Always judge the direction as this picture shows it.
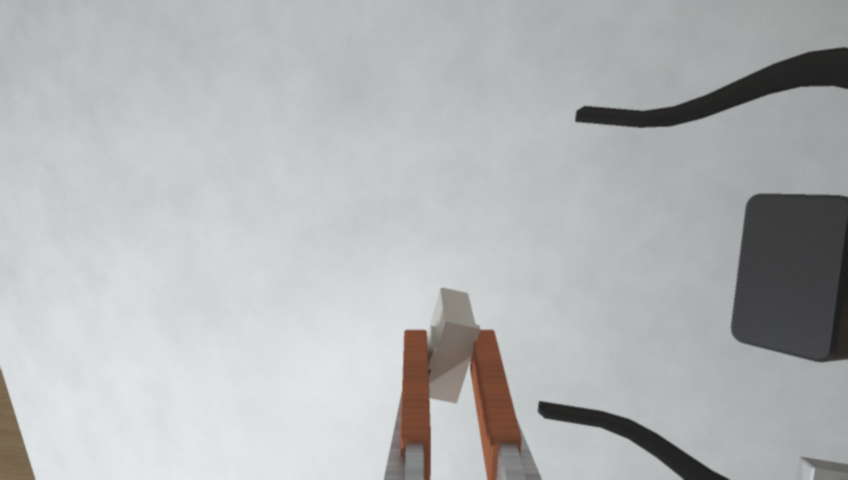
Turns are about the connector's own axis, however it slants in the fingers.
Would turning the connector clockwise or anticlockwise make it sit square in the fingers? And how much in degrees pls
13.6° anticlockwise
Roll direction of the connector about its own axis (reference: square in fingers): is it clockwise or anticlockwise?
clockwise
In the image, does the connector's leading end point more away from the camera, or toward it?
away
